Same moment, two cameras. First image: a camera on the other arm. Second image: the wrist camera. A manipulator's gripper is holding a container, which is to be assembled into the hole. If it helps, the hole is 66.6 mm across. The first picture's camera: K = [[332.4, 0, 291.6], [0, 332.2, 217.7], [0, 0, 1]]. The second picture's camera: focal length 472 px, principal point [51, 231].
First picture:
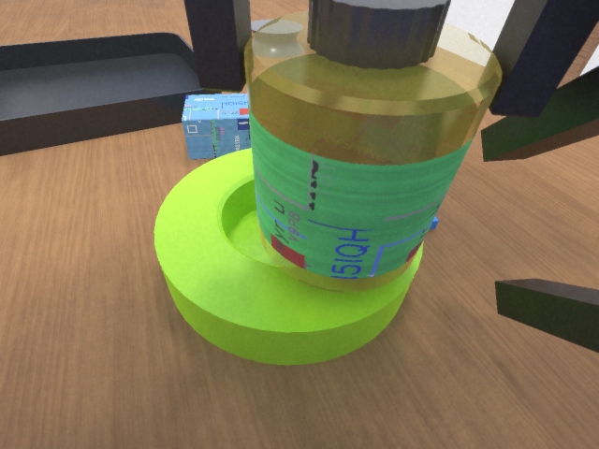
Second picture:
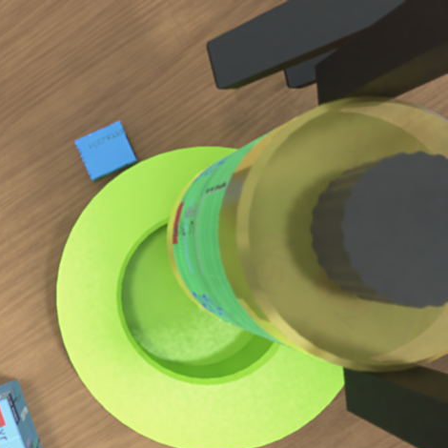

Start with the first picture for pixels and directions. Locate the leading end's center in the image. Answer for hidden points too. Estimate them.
[337, 225]
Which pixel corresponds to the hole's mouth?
[291, 209]
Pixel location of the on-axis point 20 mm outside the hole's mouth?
[292, 175]
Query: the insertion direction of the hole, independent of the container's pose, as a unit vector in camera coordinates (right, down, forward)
[-0.04, 0.73, 0.68]
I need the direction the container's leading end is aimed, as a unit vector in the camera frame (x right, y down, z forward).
[-0.02, 0.68, 0.73]
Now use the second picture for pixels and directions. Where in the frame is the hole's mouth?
[204, 296]
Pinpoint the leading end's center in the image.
[250, 240]
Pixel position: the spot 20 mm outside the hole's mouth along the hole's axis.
[217, 301]
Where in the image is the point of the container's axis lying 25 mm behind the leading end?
[282, 238]
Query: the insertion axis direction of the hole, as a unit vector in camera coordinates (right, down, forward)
[0.08, 0.05, 1.00]
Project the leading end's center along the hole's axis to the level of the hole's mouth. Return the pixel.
[242, 240]
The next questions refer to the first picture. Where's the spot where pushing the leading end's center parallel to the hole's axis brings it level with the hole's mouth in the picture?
[334, 240]
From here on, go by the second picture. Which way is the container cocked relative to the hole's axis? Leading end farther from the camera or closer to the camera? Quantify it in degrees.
4 deg closer
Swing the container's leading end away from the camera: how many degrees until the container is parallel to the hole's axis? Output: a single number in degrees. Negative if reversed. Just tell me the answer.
4
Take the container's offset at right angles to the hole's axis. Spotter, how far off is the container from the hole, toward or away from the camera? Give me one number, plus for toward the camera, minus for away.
-13.0 mm
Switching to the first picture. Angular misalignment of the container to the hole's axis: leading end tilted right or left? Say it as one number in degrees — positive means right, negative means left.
0
